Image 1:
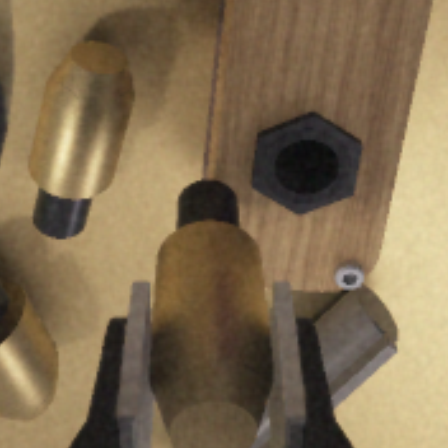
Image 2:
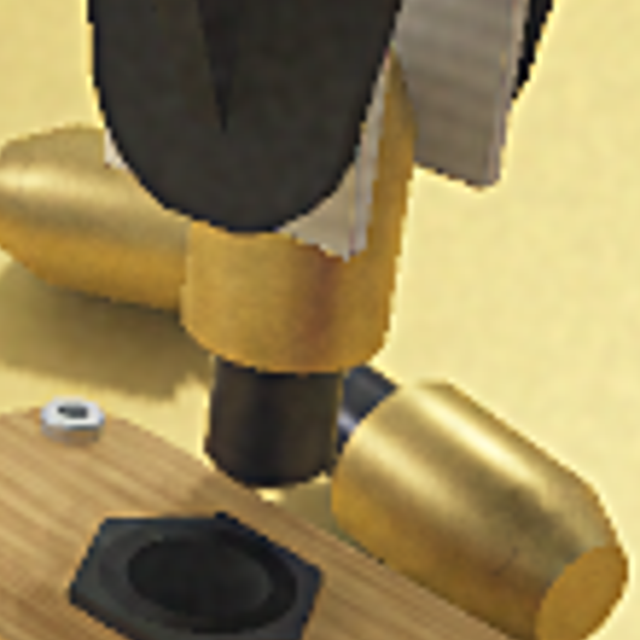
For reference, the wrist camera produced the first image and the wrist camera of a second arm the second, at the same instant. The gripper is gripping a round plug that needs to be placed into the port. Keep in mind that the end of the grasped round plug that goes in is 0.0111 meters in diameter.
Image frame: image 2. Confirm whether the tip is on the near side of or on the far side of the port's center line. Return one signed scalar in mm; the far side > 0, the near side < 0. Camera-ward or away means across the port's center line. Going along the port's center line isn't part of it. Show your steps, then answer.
Image 2: tip at (266,469), port at (198,577)
Image 1: tip at (207,197), port at (306,167)
Let g be the gap along the axis, d the offset away from image 2's camera, and s the offset to the right in image 2
s ≈ 4.2 mm
In image 2 it looks 10.0 mm out along the axis: 0.85 g + 0.53 d - 0.01 s = 10.0
In image 1 it looks -18.8 mm across the axis (right is positive): -0.94 d - 0.35 s = -18.8
Solving: g = 0.3 mm, d = 18.4 mm
Answer: +18.4
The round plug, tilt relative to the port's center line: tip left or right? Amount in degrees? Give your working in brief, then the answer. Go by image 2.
Tip at (266,469)
20 mm back along its center line: (293,257)
If it were straight, that would be at (301,257)
The difference has a component of 7.8 px left
At about 12.28 px/mm, that's 7.8 / 12.28 = 0.6 mm
Its back end leans asin(0.6 / 20) = 2° that way, so its tip points right
Answer: Right, 2 degrees
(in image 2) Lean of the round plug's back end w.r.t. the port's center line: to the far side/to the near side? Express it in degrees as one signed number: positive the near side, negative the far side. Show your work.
If it were straight, the round plug would be seen about 60° from end-on
It's seen about 60° from end-on
Its back end leans 60 - 60 = 0°
Answer: 0
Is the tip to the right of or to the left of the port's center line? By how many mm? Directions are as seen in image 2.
Right, 4.2 mm
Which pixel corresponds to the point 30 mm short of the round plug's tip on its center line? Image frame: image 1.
(211,360)
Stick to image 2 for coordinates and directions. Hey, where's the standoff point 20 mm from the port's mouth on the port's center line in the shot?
(231,357)
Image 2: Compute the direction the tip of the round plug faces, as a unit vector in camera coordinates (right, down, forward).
[-0.09, 0.80, 0.59]
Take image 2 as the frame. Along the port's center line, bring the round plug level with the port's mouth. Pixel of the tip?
(265,471)
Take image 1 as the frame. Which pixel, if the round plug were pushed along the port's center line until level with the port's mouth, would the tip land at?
(207,196)
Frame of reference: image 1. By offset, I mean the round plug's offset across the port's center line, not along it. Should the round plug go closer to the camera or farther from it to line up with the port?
Closer
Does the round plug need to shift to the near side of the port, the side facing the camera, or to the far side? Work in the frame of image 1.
near
